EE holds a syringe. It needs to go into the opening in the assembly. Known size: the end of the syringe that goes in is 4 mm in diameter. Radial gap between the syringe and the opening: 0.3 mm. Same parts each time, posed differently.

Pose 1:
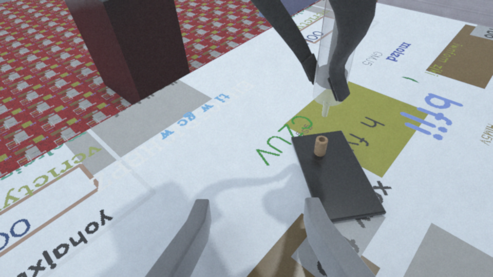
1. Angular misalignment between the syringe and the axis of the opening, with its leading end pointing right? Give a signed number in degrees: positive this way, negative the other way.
0
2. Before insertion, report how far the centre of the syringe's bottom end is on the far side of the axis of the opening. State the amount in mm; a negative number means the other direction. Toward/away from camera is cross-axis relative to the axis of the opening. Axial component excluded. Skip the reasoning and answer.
0
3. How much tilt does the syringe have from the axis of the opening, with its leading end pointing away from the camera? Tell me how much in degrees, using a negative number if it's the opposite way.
0

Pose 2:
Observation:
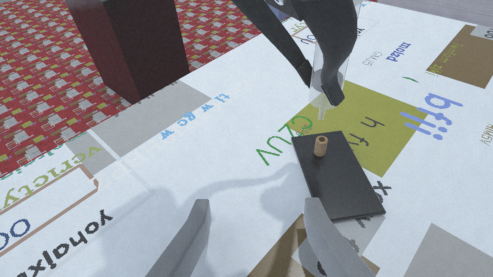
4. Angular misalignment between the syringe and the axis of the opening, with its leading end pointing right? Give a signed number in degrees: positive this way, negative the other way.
0
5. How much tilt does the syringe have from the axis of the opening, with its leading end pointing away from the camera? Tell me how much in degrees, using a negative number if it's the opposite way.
0

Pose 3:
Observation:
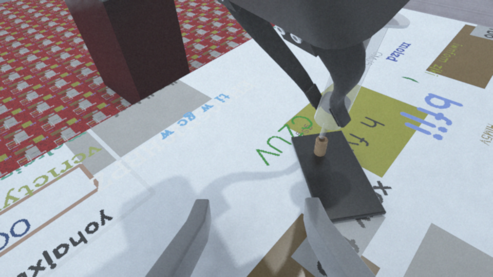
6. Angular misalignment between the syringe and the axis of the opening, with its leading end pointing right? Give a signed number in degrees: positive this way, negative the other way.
-9
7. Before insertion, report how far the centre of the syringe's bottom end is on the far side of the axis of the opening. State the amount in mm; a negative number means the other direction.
-1
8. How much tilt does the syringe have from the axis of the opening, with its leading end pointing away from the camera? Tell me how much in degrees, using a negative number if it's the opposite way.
-3

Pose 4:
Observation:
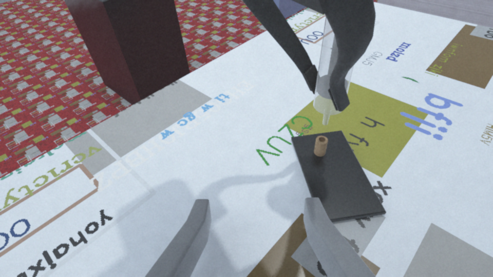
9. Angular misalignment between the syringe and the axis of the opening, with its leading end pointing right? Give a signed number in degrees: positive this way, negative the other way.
0
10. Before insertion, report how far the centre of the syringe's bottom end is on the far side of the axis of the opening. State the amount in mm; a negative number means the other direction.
0
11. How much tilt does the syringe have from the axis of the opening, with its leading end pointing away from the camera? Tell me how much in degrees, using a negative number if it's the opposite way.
0

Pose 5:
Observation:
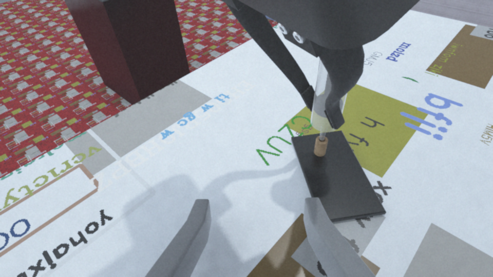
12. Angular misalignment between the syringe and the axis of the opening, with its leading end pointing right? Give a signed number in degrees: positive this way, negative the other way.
0
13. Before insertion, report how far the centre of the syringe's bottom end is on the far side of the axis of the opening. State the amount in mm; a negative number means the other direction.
0
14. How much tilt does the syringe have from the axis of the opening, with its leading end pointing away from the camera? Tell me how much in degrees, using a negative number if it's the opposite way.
0

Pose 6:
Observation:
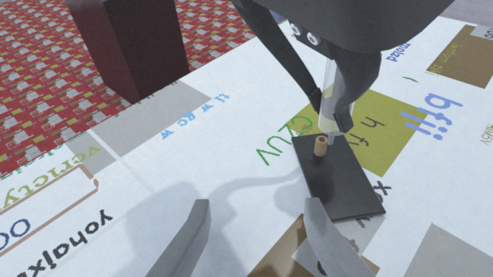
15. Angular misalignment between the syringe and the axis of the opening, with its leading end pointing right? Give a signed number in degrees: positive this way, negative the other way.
2
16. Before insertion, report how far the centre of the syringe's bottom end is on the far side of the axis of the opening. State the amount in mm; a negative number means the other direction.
-5
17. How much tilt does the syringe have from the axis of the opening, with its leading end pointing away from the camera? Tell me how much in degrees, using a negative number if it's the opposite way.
-2

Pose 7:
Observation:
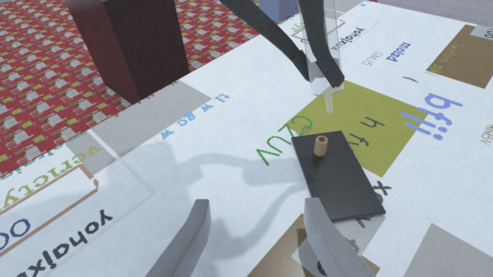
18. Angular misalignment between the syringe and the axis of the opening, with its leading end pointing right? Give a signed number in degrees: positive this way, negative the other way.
16
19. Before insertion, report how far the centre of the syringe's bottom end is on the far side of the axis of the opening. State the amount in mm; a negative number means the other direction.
-1
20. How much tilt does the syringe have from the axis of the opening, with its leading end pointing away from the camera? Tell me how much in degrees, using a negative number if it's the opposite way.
-13

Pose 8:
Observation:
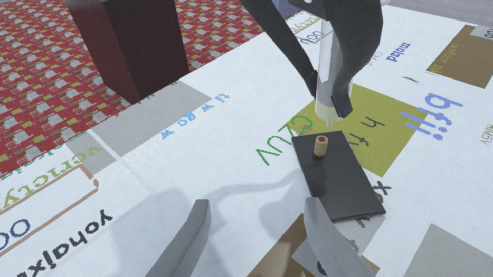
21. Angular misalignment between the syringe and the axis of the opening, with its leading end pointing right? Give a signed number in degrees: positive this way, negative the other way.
3
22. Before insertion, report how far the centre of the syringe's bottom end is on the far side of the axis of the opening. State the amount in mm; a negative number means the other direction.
-4
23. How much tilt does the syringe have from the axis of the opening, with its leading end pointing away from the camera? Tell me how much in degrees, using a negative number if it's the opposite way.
6
